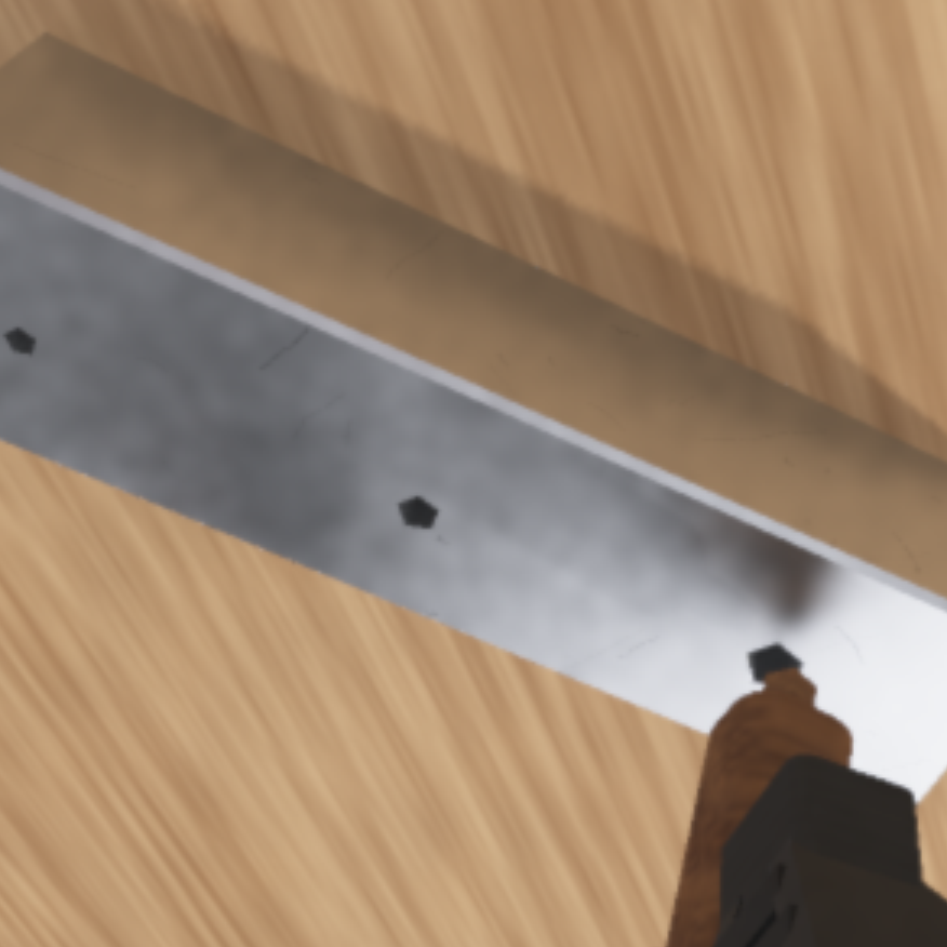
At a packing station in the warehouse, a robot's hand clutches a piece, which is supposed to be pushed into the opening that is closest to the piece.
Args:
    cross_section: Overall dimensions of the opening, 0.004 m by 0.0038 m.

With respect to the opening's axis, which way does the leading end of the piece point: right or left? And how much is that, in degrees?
right, 2.3°

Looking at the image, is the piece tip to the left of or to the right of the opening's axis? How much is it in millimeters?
right, 1.3 mm

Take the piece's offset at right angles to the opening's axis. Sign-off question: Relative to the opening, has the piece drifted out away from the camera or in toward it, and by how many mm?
In toward the camera, 1.5 mm

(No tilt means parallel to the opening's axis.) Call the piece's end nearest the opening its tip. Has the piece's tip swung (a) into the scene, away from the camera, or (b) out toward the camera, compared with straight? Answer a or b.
b

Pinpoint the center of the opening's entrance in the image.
[773, 666]

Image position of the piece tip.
[789, 685]

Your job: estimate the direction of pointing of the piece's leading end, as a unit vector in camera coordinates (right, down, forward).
[0.12, -0.66, 0.74]

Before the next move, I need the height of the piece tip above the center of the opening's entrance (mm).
3.5 mm

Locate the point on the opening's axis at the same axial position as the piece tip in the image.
[769, 699]

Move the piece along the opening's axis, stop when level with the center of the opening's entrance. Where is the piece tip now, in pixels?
[793, 651]
